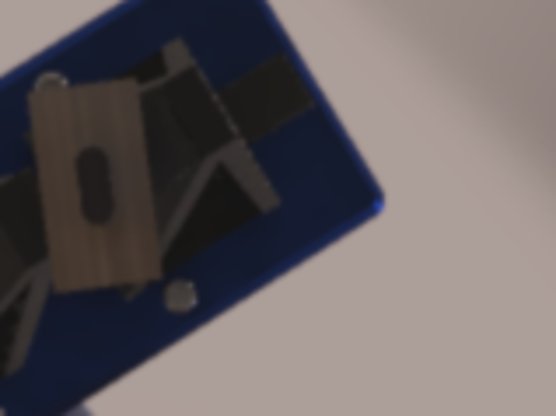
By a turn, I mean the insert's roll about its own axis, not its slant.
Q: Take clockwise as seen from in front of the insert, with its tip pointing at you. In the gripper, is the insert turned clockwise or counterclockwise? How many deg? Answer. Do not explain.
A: 24° clockwise

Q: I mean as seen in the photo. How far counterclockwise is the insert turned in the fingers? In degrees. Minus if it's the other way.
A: -24

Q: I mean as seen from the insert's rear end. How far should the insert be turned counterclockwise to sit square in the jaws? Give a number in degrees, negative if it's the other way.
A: -24
